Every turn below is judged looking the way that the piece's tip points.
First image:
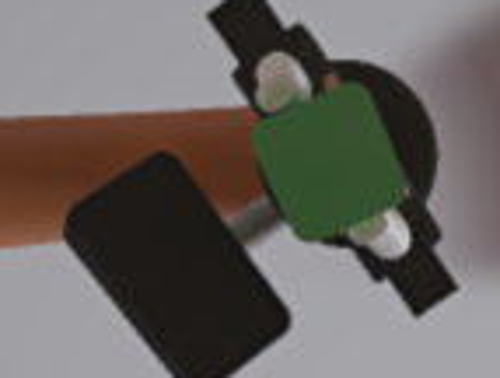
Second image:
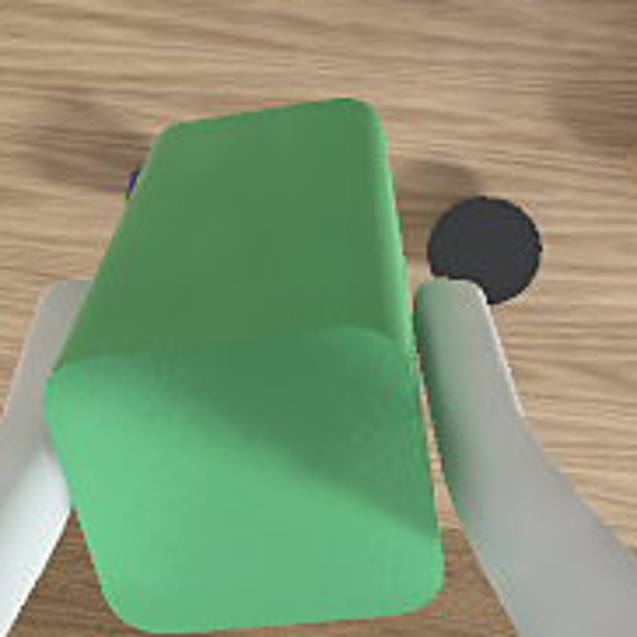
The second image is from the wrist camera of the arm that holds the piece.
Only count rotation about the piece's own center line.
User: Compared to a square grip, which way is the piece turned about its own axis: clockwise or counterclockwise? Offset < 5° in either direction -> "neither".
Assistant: Counterclockwise
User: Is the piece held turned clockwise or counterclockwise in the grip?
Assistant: Counterclockwise
